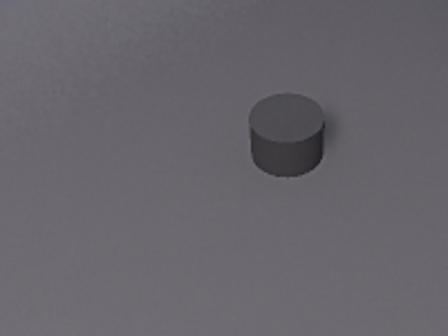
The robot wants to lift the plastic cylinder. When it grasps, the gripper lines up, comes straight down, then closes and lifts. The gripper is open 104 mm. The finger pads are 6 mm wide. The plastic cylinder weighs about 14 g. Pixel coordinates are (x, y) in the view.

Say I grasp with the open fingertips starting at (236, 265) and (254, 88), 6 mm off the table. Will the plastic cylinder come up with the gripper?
No
